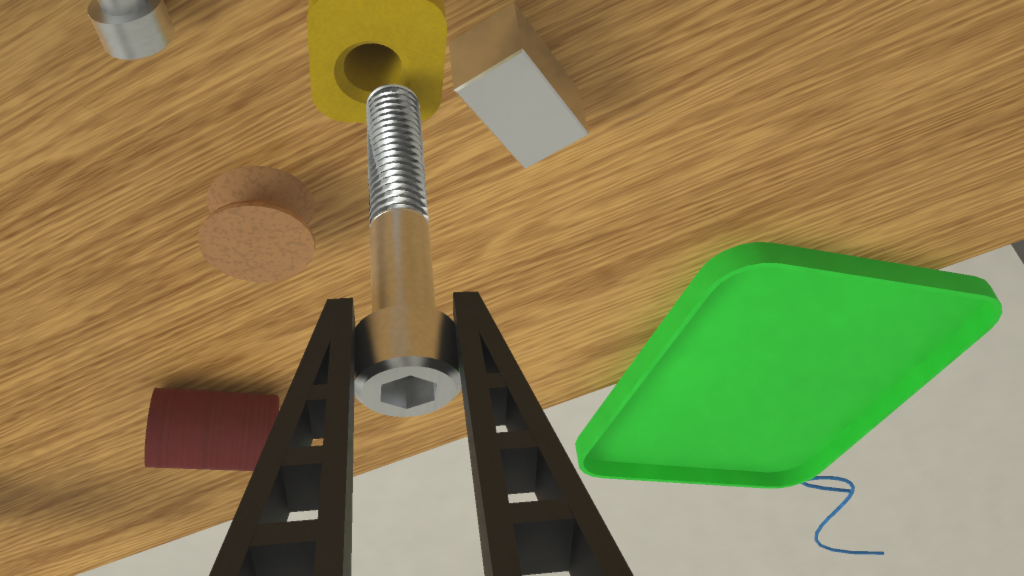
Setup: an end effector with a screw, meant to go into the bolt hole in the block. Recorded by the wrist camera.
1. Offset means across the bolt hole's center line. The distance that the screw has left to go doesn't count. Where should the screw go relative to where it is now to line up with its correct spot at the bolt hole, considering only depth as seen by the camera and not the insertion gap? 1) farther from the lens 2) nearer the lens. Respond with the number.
2
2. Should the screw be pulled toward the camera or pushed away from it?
pulled
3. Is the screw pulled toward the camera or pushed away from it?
pushed
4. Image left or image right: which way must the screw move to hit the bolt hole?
Image left
